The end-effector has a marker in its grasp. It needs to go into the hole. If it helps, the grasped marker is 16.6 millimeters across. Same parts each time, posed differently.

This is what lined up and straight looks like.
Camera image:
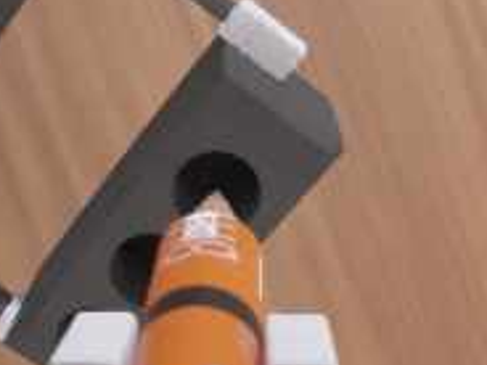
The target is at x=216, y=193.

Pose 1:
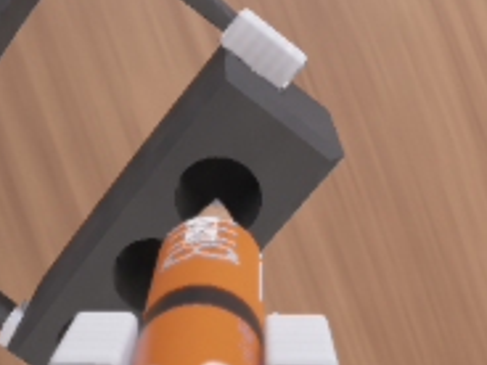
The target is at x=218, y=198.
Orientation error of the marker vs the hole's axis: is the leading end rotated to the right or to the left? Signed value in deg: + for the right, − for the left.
0
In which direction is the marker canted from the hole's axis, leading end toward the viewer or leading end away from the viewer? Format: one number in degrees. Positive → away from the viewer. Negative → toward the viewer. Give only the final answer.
0

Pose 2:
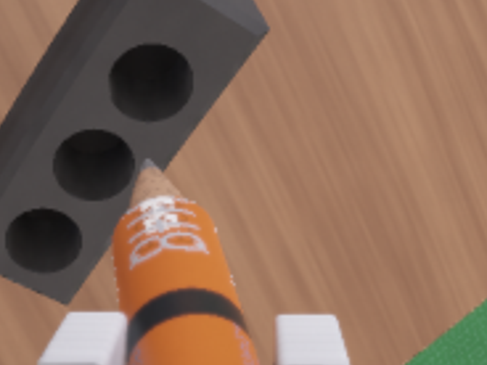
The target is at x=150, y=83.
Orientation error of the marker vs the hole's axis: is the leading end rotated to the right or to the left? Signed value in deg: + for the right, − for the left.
-2
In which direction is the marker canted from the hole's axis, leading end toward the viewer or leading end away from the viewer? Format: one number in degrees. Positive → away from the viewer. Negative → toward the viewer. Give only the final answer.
2

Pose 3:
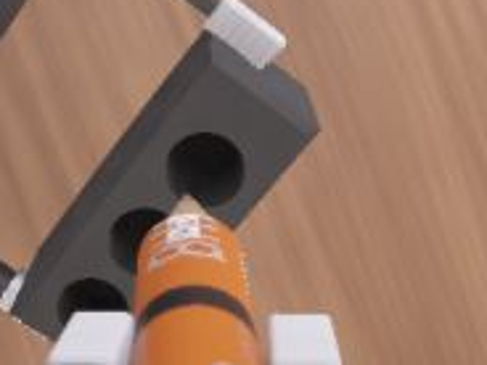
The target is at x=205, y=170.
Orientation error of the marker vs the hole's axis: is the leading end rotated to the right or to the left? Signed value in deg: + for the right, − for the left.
-4
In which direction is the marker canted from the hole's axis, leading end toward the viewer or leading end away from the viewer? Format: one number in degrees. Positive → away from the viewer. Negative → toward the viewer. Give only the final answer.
1

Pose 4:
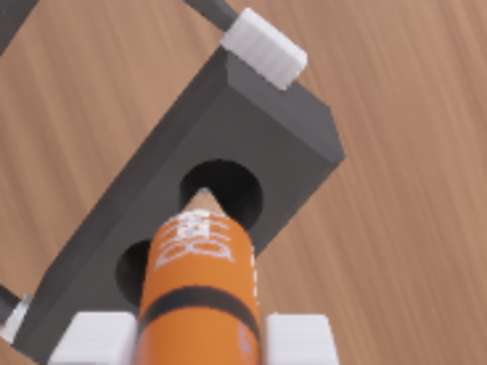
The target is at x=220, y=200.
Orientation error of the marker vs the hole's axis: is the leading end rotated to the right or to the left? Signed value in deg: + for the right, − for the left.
-2
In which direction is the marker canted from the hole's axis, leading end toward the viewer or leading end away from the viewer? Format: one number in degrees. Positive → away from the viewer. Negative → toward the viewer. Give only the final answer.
0

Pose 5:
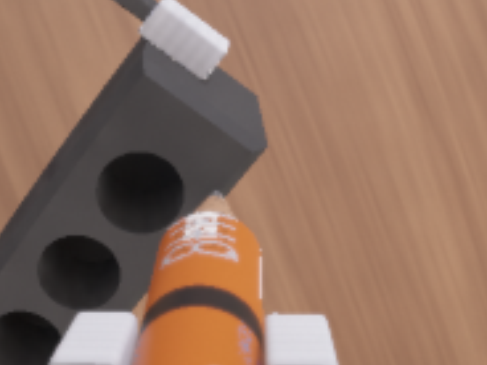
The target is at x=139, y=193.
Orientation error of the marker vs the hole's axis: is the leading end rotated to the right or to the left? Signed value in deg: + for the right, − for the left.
3
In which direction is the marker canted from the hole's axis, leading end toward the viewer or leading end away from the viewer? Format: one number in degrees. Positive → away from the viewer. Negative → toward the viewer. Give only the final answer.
0

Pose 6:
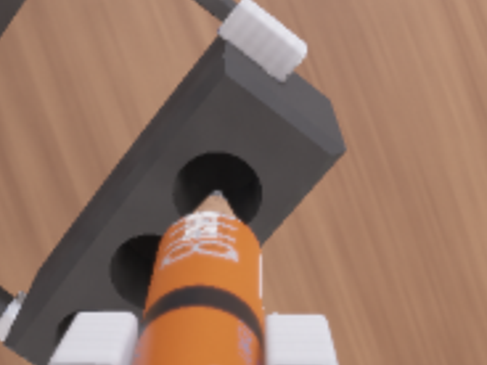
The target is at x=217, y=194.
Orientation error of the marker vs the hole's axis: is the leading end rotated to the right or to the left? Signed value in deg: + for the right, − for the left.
0
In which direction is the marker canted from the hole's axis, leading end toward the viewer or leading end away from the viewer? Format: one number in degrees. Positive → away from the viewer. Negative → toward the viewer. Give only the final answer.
0

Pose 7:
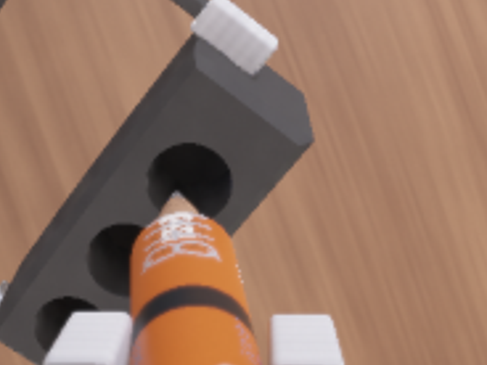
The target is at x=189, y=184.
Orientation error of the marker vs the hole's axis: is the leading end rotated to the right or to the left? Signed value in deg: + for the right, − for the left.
-7
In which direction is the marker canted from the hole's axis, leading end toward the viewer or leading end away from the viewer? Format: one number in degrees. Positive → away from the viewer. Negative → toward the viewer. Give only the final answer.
2
